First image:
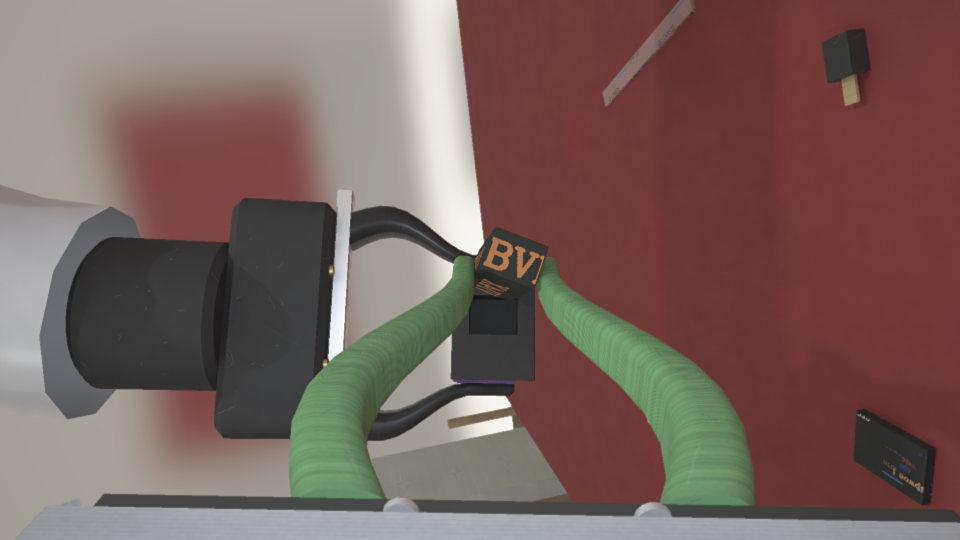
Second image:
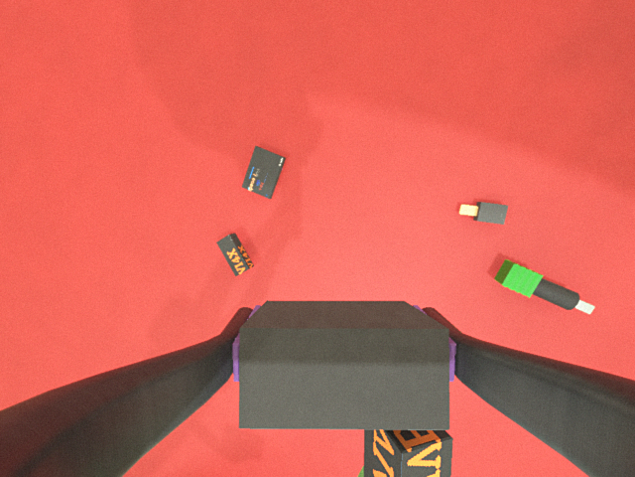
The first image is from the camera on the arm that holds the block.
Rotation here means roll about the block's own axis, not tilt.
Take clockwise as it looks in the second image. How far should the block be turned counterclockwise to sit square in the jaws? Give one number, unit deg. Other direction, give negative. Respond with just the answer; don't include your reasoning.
-19
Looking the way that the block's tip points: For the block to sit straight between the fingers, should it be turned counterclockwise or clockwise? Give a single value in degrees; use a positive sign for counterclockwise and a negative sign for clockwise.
+19
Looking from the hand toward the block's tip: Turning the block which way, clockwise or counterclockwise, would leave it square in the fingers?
Counterclockwise
